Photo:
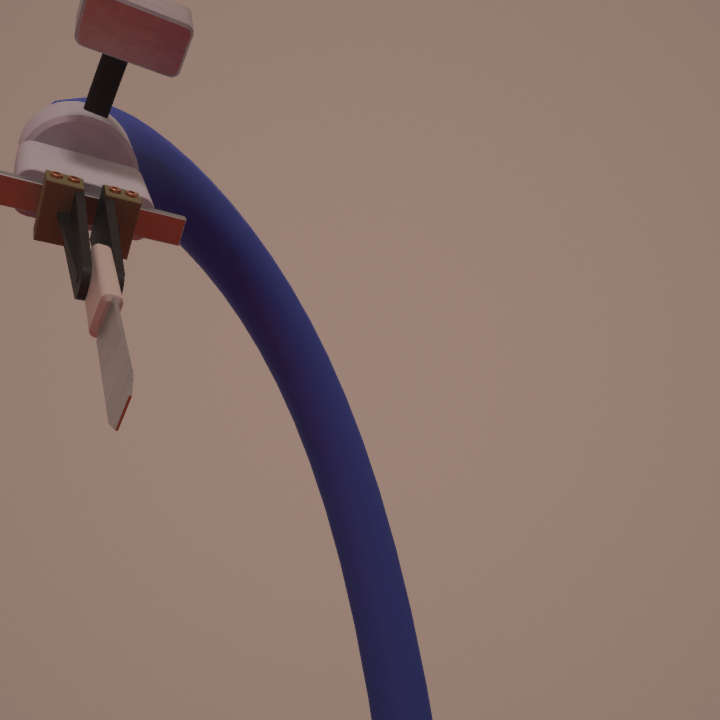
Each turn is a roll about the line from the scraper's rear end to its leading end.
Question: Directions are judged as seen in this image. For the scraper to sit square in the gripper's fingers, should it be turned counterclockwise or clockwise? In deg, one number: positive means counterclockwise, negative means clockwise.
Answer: 5
